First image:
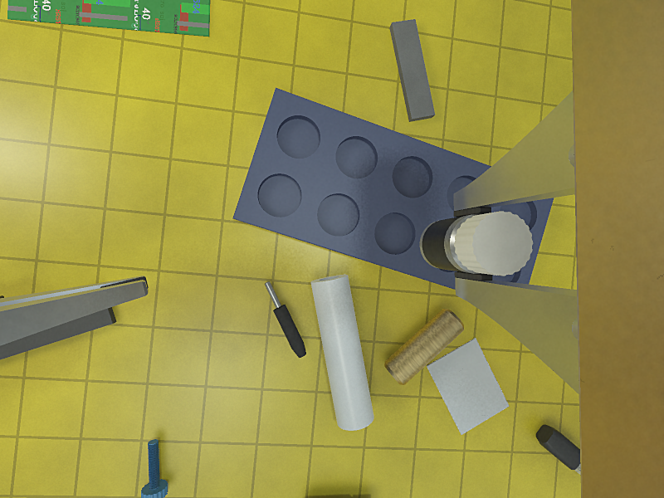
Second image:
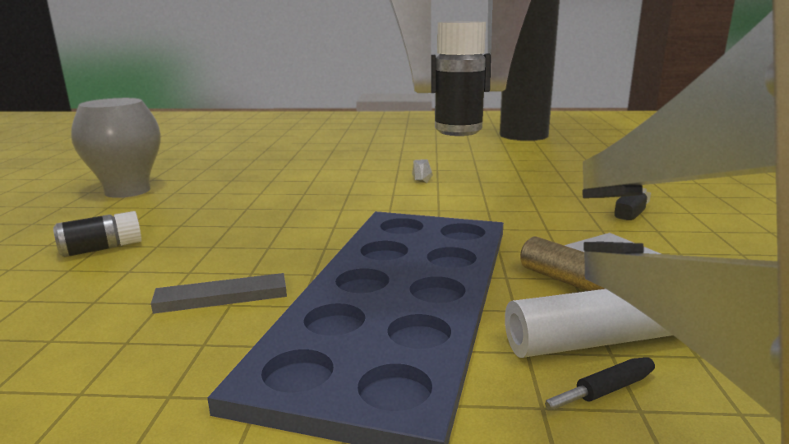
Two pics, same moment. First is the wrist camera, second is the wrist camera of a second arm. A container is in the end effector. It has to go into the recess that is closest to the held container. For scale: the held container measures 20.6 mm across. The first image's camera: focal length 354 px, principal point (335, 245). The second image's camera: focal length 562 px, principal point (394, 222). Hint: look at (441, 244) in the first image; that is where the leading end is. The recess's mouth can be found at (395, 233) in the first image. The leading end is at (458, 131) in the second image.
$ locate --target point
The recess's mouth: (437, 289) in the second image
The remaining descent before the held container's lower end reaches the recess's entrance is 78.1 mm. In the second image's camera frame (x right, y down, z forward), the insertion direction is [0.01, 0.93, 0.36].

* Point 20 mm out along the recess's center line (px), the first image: (404, 232)
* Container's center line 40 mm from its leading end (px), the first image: (493, 243)
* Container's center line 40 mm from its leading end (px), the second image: (461, 35)
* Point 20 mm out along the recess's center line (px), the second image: (438, 251)
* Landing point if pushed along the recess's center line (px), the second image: (453, 291)
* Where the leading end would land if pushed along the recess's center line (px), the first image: (391, 245)
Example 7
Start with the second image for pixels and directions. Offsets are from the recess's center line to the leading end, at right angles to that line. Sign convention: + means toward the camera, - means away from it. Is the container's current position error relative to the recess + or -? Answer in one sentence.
The error is +.
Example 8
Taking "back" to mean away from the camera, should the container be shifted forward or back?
back
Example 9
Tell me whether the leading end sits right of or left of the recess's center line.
Right
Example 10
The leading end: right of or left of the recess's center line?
Right
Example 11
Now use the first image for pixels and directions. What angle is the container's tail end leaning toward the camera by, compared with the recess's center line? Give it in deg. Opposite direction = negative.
0
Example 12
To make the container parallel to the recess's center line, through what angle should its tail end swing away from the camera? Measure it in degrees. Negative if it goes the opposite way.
0
